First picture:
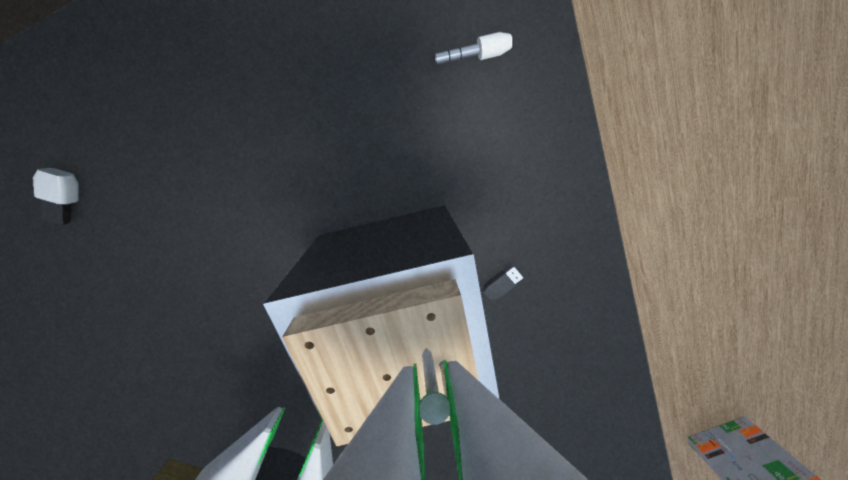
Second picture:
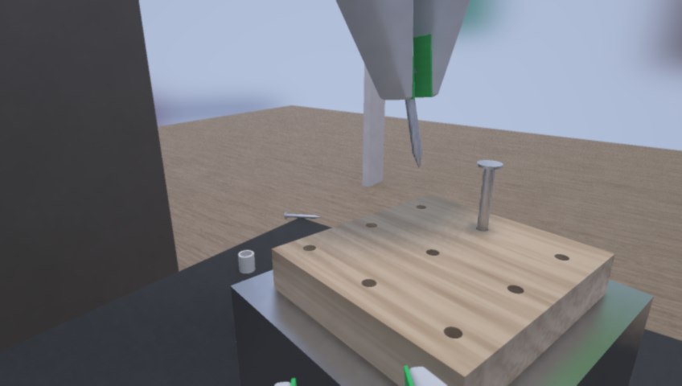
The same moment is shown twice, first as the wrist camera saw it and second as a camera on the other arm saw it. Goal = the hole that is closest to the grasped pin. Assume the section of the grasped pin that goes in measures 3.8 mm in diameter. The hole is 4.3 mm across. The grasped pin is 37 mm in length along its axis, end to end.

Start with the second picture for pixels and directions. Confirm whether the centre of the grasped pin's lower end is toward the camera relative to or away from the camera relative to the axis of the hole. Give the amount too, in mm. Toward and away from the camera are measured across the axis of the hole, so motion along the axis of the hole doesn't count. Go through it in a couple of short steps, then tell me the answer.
The second picture: tip at (419, 167), hole at (421, 207)
The first picture: tip at (426, 348), hole at (431, 317)
Let g be the gap along the axis, d the offset away from the second picture's camera, and s the offset to the right in the second picture
s ≈ -1.7 mm
In the second picture it looks 15.4 mm out along the axis: 0.93 g + 0.36 d = 15.4
In the first picture it looks 11.6 mm out along the axis: 0.59 g - 0.56 d + 0.59 s = 11.6
Solving: g = 18.0 mm, d = -3.6 mm
Final answer: toward, 3.6 mm
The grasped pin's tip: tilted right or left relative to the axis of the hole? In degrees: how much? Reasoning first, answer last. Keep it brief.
Tip at (419, 167)
20 mm back along its center line: (412, 116)
If it were straight, that would be at (422, 116)
The difference has a component of 10.5 px left
At about 2.67 px/mm, that's 10.5 / 2.67 = 3.9 mm
Its tail end leans asin(3.9 / 20) = 11° that way, so its tip points right
Final answer: right, 11°
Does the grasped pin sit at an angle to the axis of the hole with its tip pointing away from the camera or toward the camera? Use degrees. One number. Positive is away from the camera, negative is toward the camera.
-13
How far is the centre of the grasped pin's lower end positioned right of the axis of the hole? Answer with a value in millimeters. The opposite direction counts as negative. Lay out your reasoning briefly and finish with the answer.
Tip at (419, 167), hole at (421, 207)
Gap along the axis ≈ 17.9 mm
Pushed straight in, it lands at (416, 210)
Its miss has a component of 4.3 px left
Scale that way ≈ 2.5 px/mm
Offset = 4.3 / 2.5 = 1.7 mm
Final answer: -1.7
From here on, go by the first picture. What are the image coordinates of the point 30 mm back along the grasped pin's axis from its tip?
(432, 393)
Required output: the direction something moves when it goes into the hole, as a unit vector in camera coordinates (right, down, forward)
[-0.07, -0.35, 0.93]
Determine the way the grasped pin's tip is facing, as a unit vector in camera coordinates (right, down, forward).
[-0.05, -0.06, 1.00]
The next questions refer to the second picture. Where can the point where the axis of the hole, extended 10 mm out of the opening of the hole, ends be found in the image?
(422, 184)
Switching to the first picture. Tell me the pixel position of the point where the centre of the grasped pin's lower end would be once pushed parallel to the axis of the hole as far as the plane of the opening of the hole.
(423, 320)
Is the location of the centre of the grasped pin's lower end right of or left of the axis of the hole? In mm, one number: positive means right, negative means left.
-3.8
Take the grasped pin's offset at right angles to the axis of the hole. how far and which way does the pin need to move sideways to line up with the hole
3.8 mm right
